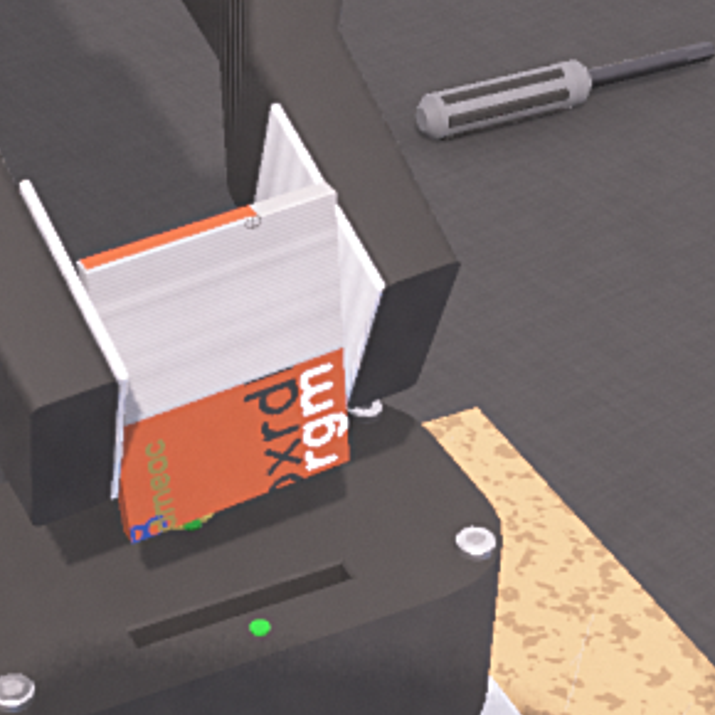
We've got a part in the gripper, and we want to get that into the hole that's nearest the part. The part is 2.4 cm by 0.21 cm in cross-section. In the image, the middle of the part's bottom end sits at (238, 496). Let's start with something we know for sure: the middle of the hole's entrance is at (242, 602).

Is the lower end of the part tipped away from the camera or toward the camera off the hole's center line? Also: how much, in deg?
Away, 2°
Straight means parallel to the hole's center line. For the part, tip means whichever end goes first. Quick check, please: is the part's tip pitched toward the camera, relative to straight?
No
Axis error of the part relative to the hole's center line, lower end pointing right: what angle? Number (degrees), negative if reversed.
3
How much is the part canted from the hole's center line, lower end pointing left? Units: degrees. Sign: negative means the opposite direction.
-3
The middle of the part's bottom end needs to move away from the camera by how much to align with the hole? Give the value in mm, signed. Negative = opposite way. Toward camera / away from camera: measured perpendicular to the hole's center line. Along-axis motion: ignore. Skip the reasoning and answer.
0
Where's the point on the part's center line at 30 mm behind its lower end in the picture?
(210, 243)
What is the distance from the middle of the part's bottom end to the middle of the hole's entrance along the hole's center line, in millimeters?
14 mm
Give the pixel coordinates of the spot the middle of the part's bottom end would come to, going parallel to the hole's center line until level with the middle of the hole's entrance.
(241, 601)
